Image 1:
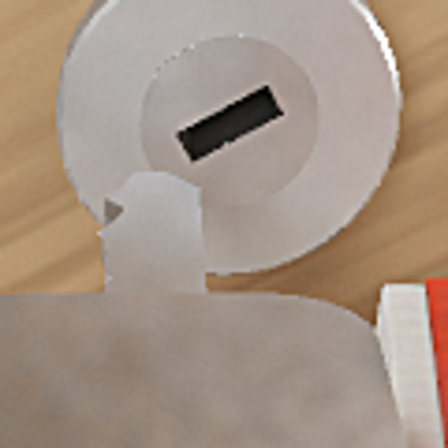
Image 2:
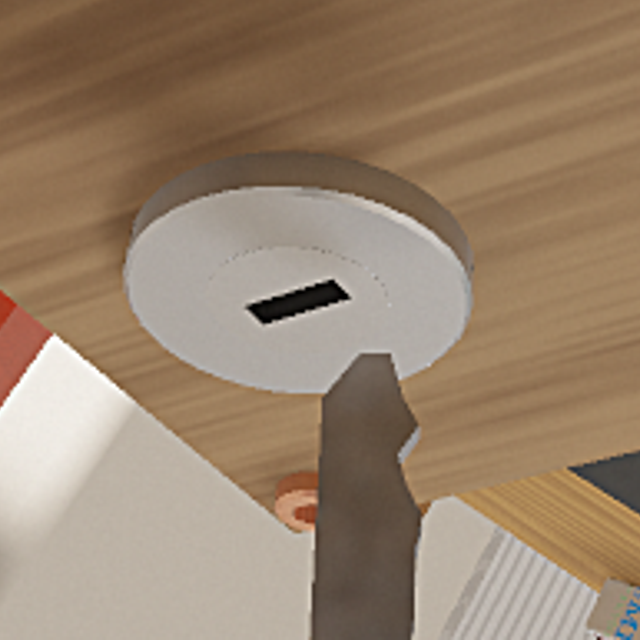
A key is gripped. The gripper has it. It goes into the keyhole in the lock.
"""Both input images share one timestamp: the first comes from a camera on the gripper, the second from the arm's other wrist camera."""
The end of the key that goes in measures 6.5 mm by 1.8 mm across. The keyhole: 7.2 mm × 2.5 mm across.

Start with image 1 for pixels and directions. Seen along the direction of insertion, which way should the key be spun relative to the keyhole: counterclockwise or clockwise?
It should be spun counterclockwise.

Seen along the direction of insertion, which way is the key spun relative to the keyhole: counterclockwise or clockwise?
It's spun clockwise.

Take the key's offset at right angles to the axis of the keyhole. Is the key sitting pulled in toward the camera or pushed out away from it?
Pushed out away from the camera, 1.1 mm.

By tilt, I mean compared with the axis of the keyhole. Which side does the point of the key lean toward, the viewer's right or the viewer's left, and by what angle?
The viewer's right, 2°

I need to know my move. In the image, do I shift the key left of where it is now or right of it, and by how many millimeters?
Right of it, 6.0 mm

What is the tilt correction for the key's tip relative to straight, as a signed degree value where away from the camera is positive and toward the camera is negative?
-4°

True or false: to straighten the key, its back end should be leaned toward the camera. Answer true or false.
false
